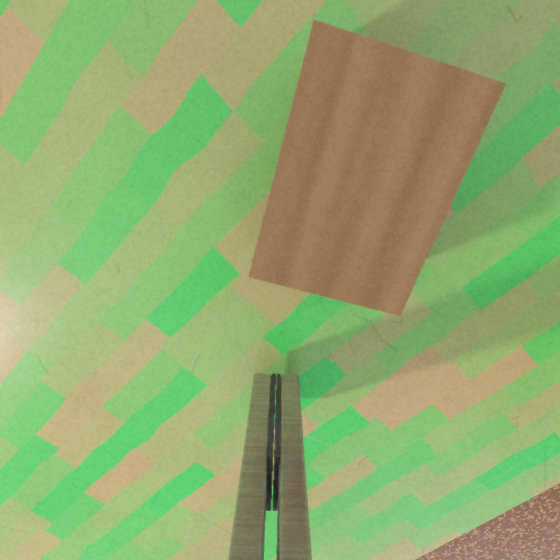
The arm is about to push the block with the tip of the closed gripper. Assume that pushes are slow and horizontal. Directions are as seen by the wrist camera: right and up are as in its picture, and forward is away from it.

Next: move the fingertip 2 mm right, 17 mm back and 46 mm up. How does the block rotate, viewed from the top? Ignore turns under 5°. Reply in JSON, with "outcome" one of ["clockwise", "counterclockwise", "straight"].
{"outcome": "clockwise"}
